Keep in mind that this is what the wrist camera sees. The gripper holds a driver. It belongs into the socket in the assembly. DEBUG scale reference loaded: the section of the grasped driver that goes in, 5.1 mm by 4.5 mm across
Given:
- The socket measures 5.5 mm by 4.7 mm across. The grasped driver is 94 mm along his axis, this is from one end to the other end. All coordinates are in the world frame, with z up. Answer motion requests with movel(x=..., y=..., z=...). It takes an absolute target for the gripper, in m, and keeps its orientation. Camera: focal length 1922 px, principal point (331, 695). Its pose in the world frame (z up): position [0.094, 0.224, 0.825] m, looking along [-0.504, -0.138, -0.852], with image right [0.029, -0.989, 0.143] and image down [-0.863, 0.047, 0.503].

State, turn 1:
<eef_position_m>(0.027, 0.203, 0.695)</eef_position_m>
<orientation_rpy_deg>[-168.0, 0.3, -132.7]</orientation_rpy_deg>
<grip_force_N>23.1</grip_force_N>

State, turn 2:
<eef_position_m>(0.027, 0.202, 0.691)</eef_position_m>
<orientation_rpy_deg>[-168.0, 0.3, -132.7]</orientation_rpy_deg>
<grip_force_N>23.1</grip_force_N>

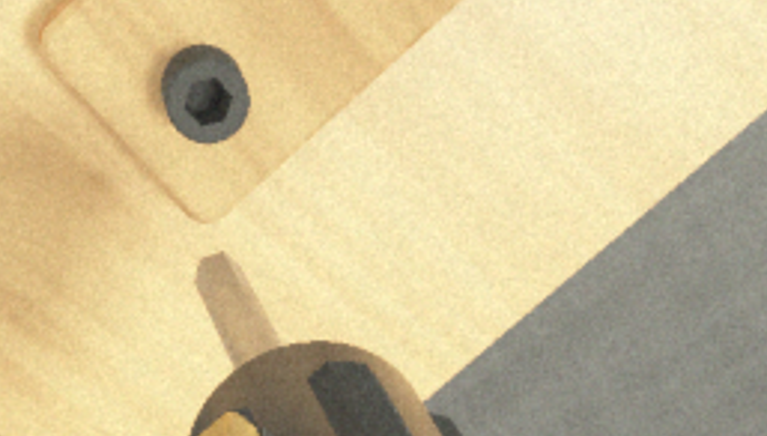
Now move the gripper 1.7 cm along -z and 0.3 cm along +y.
movel(x=0.027, y=0.205, z=0.674)
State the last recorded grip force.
23.1 N
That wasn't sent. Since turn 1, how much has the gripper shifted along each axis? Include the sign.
(0.000, -0.001, -0.004)
